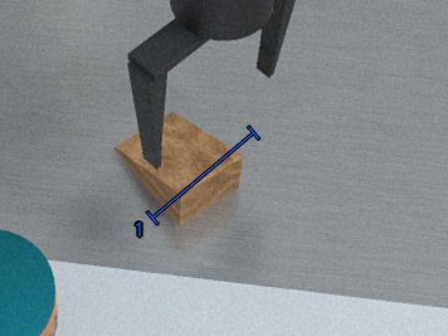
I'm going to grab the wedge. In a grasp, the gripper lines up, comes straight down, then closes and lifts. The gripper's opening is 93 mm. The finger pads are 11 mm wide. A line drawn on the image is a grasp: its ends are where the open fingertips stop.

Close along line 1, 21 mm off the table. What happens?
It's held firmly, and lifts cleanly.
